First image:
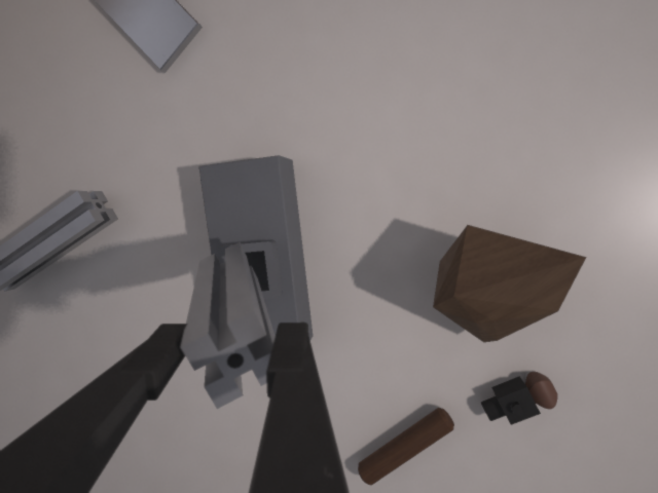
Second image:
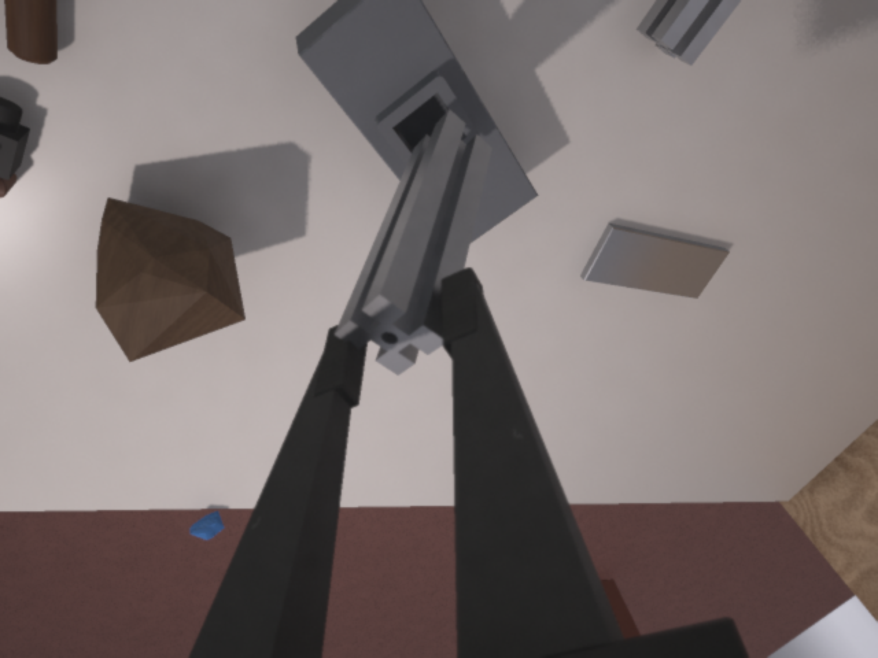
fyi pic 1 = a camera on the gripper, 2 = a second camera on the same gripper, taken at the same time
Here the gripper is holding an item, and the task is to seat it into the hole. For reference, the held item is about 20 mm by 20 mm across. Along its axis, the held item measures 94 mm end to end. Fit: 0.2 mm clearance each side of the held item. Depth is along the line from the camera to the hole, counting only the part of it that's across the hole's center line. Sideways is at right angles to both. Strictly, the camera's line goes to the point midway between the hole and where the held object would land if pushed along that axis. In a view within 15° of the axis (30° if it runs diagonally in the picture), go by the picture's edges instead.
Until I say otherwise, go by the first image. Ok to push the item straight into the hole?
Not yet. Tilt the item's rear end 14.3 deg toward the top of the picture and 20.2 deg further from the camera, pivoting on its tip. Twist it 16.8 deg clockwise, as seen from its rear end. Move the item 0.005 m toward the bottom of the picture and 0.002 m nearer to the camera. Then slide it straight in.
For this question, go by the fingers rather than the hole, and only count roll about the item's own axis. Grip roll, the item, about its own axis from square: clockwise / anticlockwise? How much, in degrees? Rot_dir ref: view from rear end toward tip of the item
Anticlockwise, 22.6 deg
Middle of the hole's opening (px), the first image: [247, 272]
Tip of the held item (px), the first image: [229, 269]
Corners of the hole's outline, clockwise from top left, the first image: [226, 254], [264, 250], [269, 290], [231, 293]
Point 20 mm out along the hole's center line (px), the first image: [231, 280]
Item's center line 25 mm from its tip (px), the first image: [230, 284]
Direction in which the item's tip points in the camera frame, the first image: [-0.25, -0.20, 0.95]
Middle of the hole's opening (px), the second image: [430, 132]
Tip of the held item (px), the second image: [452, 147]
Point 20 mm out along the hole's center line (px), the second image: [443, 152]
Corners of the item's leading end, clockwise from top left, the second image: [449, 109], [492, 148], [455, 183], [414, 147]
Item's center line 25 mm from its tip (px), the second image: [440, 185]
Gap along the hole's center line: 0.013 m
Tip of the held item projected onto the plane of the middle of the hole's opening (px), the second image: [443, 134]
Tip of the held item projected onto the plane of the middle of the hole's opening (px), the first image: [239, 265]
